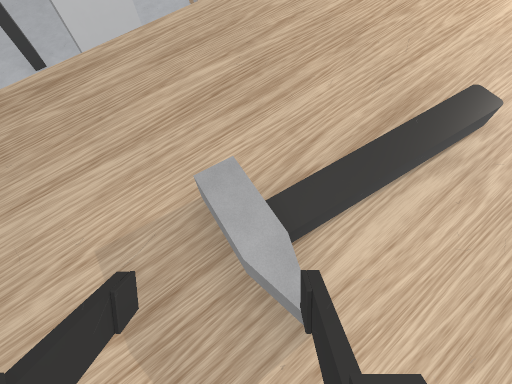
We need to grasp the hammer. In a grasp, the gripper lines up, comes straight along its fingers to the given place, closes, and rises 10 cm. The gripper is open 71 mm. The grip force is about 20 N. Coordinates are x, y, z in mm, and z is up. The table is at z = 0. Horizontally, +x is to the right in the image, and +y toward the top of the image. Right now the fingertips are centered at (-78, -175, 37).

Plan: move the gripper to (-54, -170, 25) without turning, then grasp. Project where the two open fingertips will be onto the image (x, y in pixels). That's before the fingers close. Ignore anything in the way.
(198, 282) and (347, 282)

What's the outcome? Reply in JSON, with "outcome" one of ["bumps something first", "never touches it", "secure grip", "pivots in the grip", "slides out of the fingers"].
{"outcome": "pivots in the grip"}

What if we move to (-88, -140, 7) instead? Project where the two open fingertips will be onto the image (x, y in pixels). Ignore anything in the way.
(150, 239) and (272, 237)

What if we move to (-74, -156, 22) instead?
(161, 257) and (301, 256)

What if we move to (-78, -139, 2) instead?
(171, 239) and (290, 238)
